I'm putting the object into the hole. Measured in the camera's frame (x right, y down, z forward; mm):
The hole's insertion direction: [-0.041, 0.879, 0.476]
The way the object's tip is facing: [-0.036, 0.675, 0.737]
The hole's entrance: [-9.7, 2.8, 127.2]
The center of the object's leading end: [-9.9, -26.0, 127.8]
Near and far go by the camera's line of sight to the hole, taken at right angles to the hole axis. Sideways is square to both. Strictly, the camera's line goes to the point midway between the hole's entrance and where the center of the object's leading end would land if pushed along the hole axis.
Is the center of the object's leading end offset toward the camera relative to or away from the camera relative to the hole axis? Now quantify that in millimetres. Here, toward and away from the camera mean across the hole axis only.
14.3 mm away
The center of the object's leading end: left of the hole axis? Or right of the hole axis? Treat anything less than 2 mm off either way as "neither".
neither
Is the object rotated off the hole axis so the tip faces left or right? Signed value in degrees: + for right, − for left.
1
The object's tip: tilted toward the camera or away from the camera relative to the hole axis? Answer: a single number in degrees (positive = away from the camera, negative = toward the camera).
19
